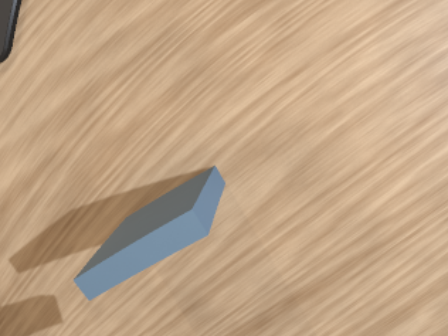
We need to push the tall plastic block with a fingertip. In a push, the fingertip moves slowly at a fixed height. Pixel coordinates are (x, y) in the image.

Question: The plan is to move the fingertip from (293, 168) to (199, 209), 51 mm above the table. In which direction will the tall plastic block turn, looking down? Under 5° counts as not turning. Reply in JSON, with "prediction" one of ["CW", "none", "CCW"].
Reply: {"prediction": "none"}
